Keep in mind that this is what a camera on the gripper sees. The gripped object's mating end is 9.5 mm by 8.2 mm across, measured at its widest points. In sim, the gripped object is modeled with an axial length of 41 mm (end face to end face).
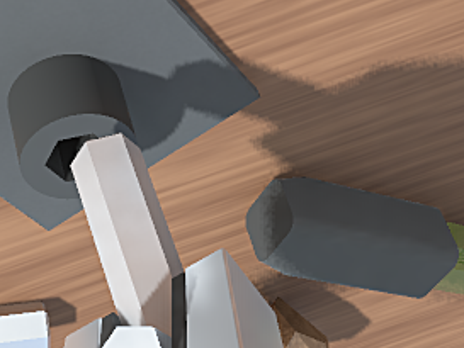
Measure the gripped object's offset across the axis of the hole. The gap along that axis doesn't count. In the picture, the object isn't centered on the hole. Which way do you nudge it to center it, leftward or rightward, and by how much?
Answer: Leftward, 3 mm

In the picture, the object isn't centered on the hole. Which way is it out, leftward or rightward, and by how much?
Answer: Rightward, 3 mm

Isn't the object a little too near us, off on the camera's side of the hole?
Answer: Yes

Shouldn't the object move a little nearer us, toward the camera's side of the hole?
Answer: No

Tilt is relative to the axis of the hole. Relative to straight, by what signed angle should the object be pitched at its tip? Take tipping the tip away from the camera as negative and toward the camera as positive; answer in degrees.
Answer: -6°

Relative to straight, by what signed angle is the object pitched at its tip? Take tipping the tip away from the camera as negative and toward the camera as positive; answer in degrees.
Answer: +6°

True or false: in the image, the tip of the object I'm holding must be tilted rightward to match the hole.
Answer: True

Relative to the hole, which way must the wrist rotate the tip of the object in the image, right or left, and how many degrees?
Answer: Right, 3 degrees

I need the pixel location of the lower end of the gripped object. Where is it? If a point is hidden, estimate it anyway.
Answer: (104,153)

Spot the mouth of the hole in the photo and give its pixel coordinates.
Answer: (79,158)

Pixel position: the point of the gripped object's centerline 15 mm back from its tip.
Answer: (135,244)

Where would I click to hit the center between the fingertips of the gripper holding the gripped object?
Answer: (169,326)

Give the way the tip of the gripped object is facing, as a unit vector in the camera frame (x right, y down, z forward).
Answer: [-0.29, -0.82, 0.49]

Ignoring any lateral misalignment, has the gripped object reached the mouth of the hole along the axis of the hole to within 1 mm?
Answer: No

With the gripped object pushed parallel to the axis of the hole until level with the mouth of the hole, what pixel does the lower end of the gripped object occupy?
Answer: (92,110)

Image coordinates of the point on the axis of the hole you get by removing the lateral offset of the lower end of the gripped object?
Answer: (89,200)

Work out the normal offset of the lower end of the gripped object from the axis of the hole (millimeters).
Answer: 9
